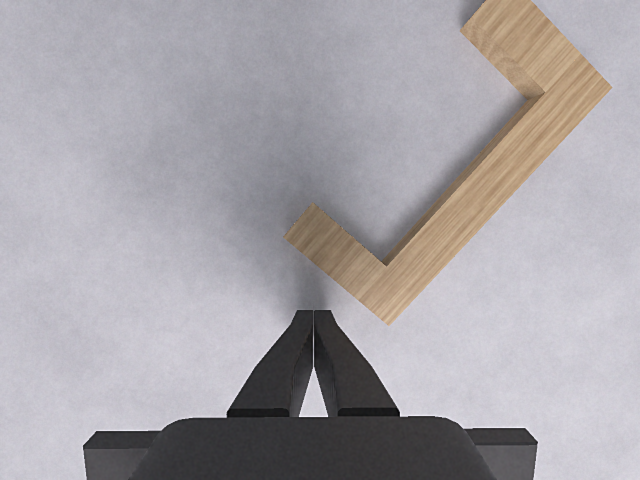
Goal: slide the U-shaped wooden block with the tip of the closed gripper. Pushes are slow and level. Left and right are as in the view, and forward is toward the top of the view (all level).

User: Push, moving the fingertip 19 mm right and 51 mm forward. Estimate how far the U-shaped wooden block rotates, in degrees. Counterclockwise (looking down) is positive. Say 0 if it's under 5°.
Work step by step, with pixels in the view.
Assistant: The push goes from [313, 330] to [351, 236].
In the view, it goes mostly up.
The center of mass is at [453, 179].
The push's line passes left of the center of mass.
Pushing up, left of the center of mass, turns it clockwise.
Answer: -10

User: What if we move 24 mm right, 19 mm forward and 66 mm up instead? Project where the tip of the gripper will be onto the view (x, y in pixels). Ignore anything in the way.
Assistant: [388, 362]

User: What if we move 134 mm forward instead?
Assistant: [313, 63]

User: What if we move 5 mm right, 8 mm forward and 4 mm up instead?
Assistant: [322, 319]
